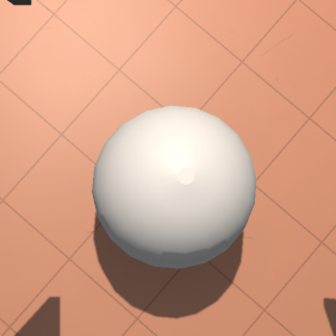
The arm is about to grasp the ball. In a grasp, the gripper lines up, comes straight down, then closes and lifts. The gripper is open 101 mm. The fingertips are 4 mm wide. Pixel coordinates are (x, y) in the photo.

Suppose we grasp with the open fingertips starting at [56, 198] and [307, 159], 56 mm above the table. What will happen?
It slips out of the fingers as they lift.
